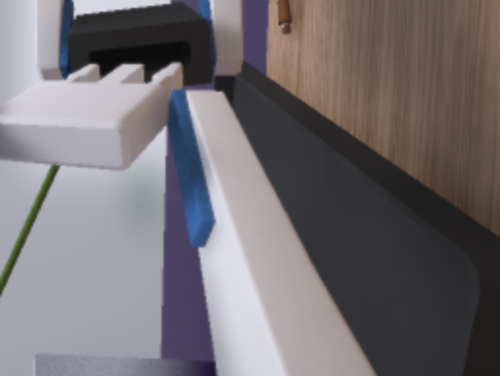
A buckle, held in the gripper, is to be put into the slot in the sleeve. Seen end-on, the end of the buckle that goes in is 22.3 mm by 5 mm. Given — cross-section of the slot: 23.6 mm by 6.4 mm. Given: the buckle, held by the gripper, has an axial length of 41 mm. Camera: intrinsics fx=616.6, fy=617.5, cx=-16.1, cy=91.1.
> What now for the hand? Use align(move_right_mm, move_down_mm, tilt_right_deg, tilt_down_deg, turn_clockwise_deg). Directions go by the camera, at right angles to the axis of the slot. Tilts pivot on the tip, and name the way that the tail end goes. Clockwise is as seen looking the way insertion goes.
align(1.9, -0.4, 21, -5, -1)
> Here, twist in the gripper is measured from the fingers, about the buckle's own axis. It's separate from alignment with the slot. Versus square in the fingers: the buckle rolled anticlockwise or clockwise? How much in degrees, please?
9 deg anticlockwise
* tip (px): (134, 75)
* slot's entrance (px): (139, 59)
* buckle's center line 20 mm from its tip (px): (98, 103)
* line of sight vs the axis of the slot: 11 deg
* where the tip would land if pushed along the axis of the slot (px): (130, 60)
